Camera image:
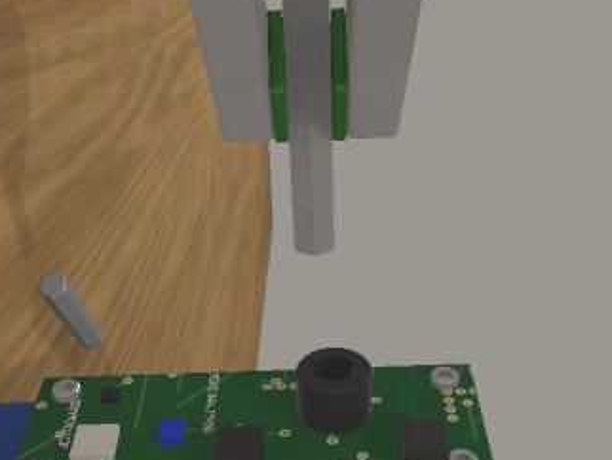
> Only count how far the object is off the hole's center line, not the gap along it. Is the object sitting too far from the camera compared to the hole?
No
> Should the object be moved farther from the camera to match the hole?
Yes
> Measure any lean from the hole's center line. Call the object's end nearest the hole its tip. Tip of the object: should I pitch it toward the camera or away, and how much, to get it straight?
Toward, 2°
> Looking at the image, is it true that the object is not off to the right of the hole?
Yes
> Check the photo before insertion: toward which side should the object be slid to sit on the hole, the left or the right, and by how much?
The right, 2.6 mm
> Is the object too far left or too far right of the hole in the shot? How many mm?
Left, 2.6 mm
